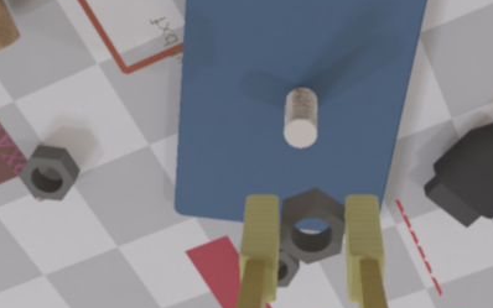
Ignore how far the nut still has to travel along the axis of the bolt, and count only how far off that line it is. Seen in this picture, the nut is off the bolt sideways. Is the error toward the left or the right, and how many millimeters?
Toward the right, 3 mm
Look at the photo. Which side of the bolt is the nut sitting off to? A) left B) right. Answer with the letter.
B
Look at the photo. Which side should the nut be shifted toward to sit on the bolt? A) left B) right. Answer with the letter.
A
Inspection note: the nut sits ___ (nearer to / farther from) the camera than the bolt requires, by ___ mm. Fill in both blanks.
Farther from, 3 mm
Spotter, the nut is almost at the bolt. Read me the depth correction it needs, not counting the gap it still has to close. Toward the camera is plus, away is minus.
+3 mm
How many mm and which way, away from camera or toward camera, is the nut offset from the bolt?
3 mm away from the camera.
